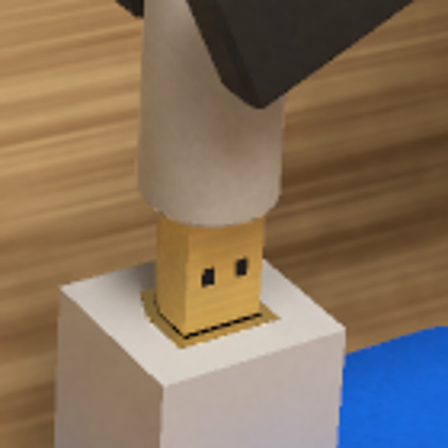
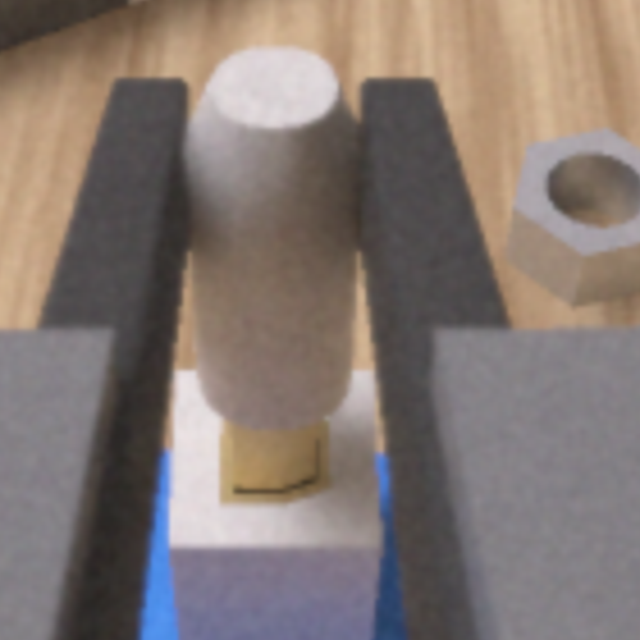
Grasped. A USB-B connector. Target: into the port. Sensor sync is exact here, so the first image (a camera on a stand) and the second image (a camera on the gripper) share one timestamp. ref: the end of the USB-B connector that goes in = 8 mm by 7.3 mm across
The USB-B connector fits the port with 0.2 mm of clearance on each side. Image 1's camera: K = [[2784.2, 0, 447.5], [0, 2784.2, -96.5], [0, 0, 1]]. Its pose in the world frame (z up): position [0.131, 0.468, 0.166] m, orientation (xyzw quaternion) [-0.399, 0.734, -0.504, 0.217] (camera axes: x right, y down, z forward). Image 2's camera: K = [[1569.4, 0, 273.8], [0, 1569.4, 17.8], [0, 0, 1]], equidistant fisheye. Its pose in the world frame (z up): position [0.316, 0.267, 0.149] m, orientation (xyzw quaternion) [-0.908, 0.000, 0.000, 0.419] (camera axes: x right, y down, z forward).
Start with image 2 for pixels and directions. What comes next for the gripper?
It's lined up and straight, so guide it straight in.
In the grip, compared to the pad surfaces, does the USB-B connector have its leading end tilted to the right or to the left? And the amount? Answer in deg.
0°
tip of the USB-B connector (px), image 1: (200, 307)
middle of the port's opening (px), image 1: (202, 308)
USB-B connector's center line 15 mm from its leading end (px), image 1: (208, 164)
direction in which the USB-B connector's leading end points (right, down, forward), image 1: [-0.08, 0.91, 0.40]
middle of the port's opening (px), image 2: (274, 455)
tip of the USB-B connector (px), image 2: (274, 452)
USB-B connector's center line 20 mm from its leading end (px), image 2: (274, 317)
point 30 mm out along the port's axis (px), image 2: (274, 240)
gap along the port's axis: 0.2 mm
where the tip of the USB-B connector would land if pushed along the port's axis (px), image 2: (274, 453)
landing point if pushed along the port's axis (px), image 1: (200, 308)
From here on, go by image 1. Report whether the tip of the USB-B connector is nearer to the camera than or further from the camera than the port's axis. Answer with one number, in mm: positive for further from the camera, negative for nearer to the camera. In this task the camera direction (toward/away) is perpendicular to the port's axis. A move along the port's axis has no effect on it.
-0.1
